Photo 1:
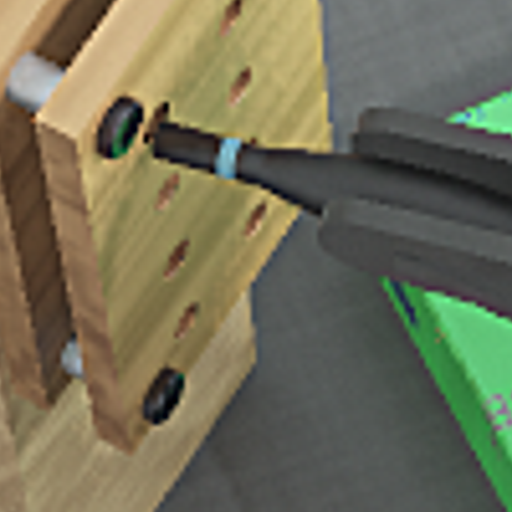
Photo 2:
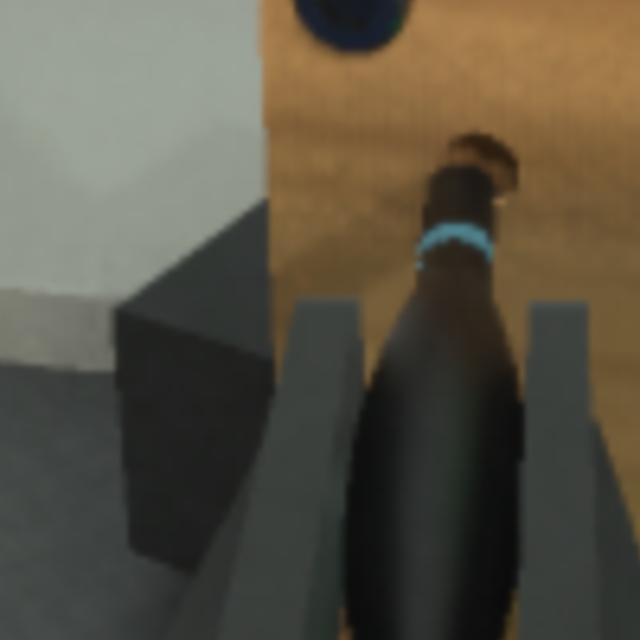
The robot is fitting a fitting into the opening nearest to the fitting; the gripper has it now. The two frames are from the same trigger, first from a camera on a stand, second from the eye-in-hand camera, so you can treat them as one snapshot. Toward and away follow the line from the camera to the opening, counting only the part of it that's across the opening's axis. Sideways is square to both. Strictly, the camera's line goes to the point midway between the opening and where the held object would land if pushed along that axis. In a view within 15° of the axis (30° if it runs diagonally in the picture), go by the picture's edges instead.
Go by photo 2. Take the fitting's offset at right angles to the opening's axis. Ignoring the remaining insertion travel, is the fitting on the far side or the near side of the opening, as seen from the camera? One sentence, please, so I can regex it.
It is on the far side.

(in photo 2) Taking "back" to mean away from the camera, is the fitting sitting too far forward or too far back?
too far back

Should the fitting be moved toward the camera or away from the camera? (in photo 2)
toward the camera

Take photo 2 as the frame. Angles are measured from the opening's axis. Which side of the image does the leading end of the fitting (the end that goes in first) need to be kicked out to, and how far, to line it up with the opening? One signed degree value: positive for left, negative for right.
-12°

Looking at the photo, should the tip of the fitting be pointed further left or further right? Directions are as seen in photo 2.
It should be pointed further right.
